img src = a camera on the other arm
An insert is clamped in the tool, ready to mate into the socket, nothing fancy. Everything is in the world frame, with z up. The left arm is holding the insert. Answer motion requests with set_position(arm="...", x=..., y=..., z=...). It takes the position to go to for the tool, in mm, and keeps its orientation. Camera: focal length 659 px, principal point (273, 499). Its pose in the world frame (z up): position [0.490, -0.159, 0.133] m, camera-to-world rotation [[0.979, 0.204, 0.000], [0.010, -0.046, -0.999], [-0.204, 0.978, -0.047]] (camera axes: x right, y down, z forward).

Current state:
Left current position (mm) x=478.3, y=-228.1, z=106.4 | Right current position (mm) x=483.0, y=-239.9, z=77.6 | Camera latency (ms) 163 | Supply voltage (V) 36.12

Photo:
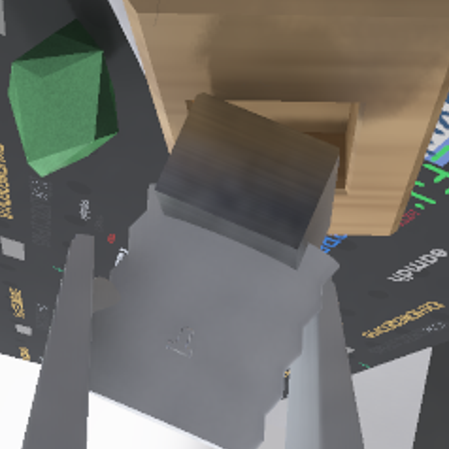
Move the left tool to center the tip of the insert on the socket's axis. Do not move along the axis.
set_position(arm="left", x=478.6, y=-232.4, z=106.3)
